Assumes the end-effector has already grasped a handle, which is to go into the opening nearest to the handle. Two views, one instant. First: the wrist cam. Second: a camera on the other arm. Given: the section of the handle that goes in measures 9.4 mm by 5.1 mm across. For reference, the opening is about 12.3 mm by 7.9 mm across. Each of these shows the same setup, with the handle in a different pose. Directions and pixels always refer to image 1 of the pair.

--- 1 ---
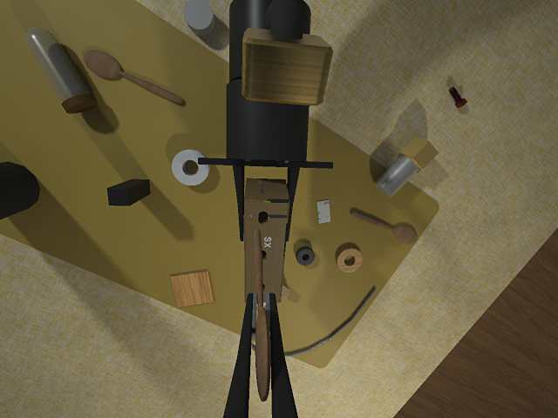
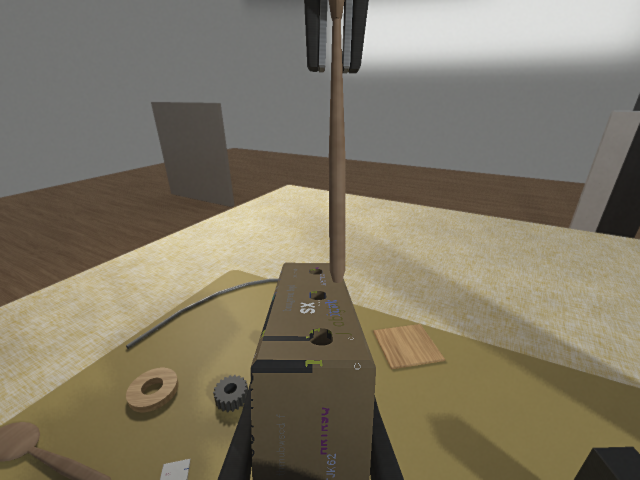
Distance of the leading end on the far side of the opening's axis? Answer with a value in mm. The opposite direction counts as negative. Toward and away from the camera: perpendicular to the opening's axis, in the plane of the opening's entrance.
-0.2
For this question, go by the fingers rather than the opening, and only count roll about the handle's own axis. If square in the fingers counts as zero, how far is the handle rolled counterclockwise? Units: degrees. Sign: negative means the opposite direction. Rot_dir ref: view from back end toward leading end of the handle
-5
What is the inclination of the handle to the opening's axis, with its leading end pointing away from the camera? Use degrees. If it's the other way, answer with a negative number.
1

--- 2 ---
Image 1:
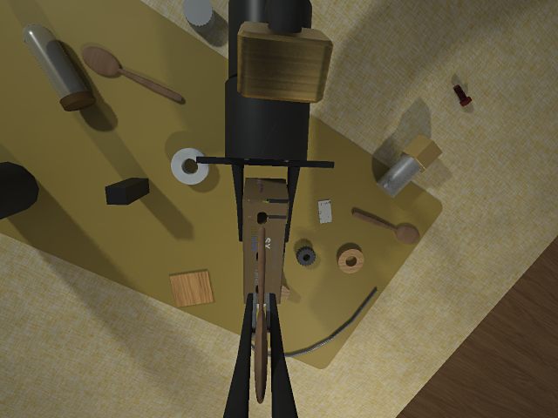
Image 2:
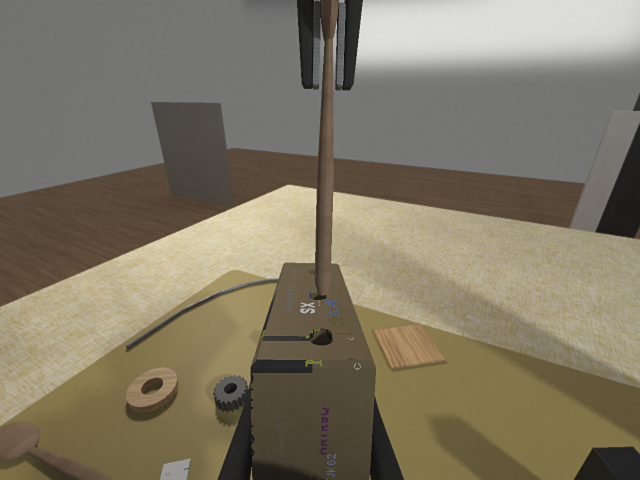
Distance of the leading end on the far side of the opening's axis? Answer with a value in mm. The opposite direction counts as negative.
0.0
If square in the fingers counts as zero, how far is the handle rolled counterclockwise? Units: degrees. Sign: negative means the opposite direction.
0
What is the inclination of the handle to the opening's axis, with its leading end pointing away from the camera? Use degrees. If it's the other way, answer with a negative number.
0

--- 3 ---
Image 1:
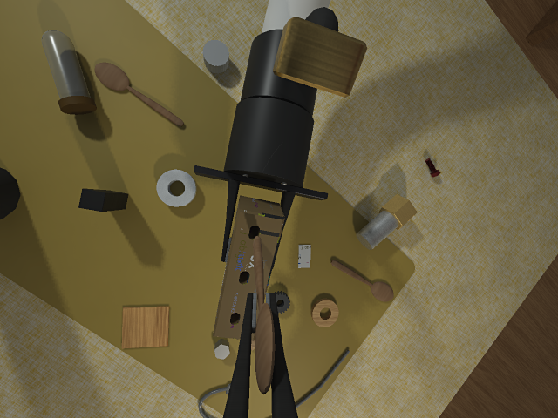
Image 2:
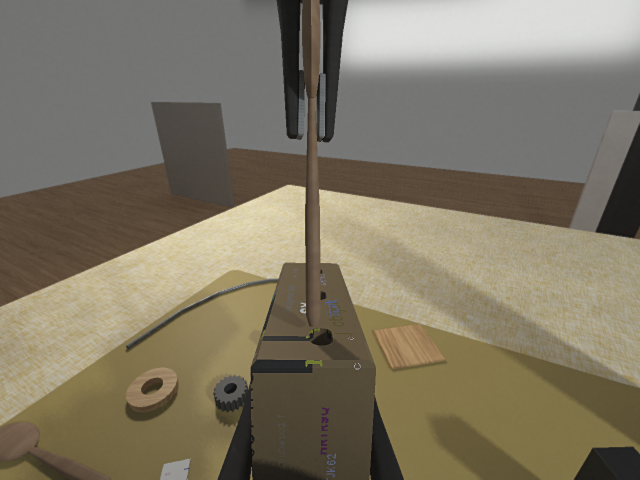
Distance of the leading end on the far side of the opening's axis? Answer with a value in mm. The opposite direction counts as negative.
4.4
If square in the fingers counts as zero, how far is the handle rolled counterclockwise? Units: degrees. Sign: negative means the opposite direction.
-11
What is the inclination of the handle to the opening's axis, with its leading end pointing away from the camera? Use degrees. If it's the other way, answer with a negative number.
-5

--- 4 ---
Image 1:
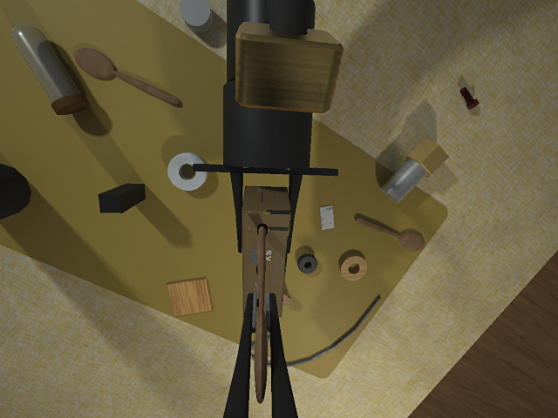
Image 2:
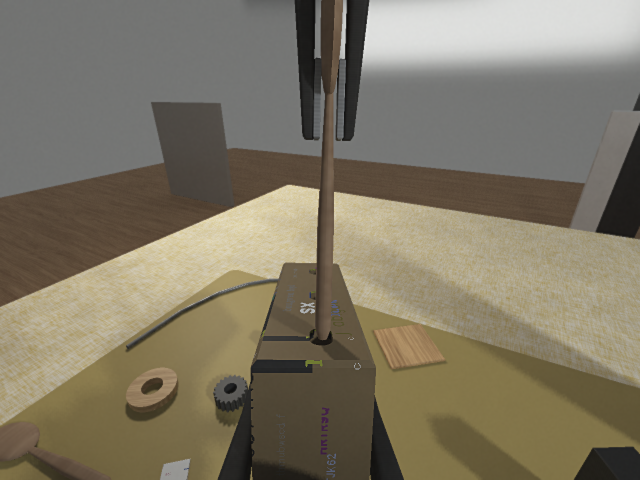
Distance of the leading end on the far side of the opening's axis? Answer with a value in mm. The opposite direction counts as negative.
-1.2
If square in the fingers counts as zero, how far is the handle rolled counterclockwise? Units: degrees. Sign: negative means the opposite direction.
0
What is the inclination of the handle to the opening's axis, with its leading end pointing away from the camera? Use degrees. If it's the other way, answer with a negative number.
0
